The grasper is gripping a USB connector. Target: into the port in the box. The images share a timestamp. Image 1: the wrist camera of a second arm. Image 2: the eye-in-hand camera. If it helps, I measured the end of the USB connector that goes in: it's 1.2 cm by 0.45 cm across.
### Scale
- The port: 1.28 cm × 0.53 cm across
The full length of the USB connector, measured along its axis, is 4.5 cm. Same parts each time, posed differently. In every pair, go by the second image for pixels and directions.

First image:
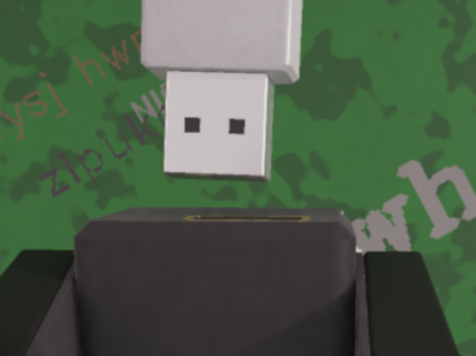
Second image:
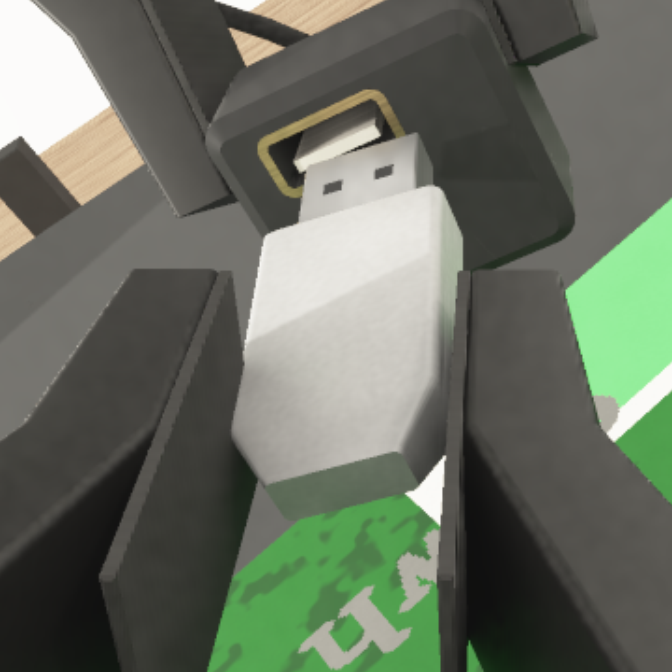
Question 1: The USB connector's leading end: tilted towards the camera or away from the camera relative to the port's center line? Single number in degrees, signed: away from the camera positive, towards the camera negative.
-9
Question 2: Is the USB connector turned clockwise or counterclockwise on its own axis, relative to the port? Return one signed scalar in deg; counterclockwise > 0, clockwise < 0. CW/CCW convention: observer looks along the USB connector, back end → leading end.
-7
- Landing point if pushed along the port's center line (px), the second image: x=373, y=148
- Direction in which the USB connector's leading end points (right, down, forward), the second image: [-0.05, -0.69, 0.72]

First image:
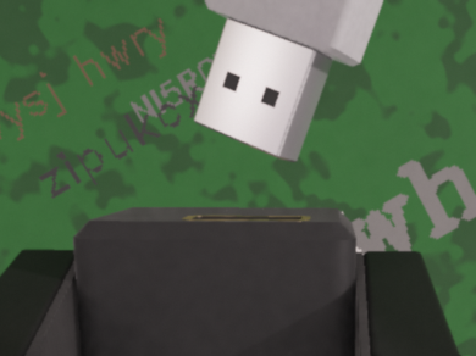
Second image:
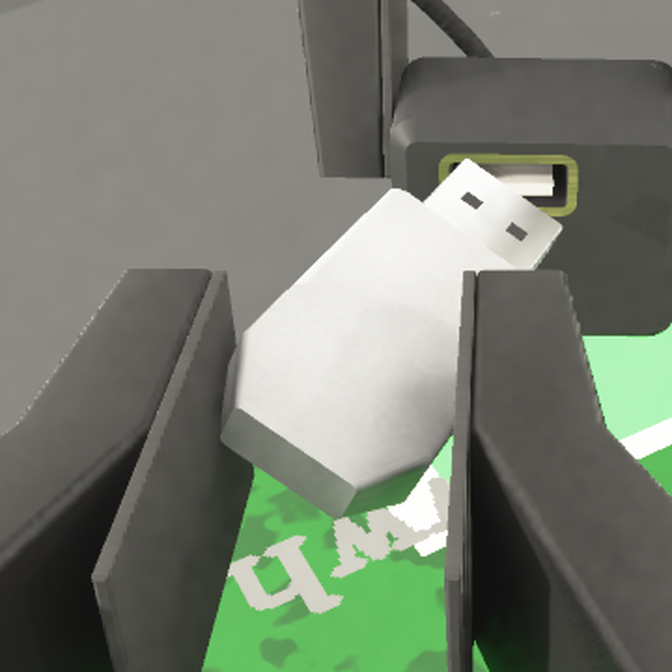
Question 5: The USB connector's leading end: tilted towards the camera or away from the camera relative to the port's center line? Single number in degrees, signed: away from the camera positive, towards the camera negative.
1
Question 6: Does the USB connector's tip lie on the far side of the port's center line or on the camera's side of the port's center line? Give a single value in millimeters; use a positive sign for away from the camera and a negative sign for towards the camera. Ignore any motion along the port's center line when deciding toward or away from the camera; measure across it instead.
-2.3
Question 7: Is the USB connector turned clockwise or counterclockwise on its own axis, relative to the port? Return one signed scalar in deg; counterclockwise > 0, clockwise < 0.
-27
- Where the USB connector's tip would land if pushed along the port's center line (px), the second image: x=508, y=166
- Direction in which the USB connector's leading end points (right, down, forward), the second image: [0.35, -0.57, 0.75]

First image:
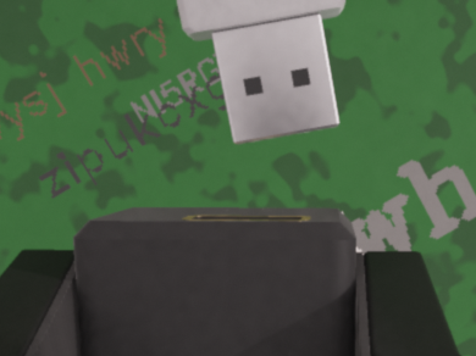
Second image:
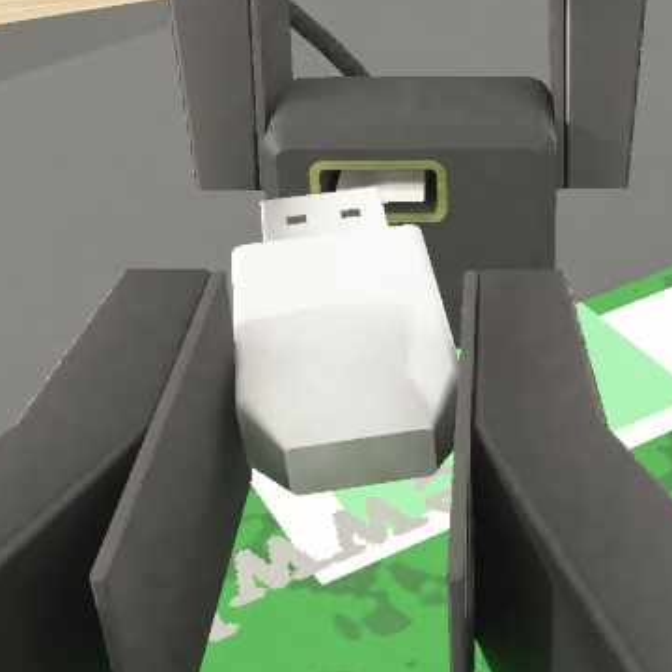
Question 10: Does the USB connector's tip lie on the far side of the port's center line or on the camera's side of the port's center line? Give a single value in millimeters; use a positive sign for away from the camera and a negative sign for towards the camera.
-0.4
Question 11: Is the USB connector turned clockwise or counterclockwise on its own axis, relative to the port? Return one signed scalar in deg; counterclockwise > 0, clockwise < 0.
2
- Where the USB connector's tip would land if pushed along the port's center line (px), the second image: x=332, y=175
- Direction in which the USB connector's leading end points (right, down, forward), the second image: [-0.20, -0.56, 0.81]

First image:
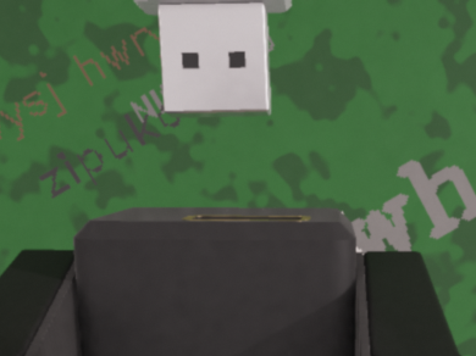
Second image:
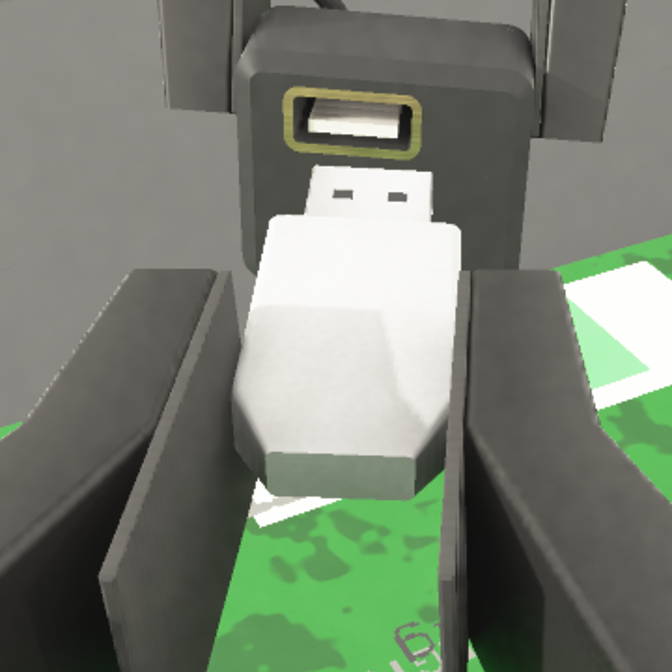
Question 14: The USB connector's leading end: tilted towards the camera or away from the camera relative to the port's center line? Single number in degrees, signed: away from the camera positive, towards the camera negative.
-5
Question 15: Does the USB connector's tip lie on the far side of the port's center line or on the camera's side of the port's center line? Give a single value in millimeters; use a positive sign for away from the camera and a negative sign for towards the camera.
1.2
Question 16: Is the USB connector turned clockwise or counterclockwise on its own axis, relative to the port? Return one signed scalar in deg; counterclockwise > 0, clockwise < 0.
0
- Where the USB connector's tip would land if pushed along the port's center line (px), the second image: x=382, y=143
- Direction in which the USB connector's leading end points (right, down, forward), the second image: [-0.05, -0.63, 0.77]
